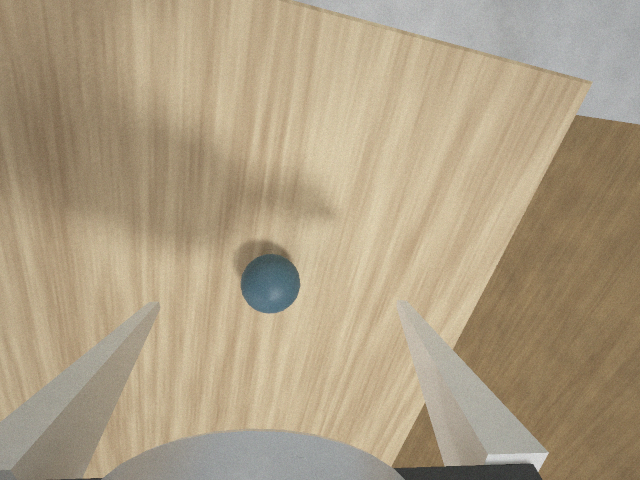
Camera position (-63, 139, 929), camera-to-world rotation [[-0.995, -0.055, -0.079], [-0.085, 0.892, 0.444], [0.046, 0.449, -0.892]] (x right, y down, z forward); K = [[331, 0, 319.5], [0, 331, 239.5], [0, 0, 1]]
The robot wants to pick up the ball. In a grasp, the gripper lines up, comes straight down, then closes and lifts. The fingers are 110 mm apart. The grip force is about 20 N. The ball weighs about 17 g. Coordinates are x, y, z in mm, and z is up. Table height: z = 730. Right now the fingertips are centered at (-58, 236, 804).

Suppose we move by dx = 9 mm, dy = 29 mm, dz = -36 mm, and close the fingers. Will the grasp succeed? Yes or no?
No

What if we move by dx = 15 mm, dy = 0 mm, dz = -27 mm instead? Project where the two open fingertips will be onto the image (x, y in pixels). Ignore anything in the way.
(150, 271) and (358, 271)

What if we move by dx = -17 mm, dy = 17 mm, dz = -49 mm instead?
(222, 278) and (398, 277)

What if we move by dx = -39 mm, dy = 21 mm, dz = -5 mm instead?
(247, 335) and (458, 332)

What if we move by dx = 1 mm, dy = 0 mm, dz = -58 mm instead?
(193, 245) and (371, 246)

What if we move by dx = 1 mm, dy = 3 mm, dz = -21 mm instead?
(175, 284) and (384, 283)

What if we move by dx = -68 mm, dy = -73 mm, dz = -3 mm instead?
(321, 152) and (595, 157)

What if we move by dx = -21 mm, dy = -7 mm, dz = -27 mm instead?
(218, 263) and (423, 263)

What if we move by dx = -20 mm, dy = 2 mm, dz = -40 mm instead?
(223, 265) and (412, 265)
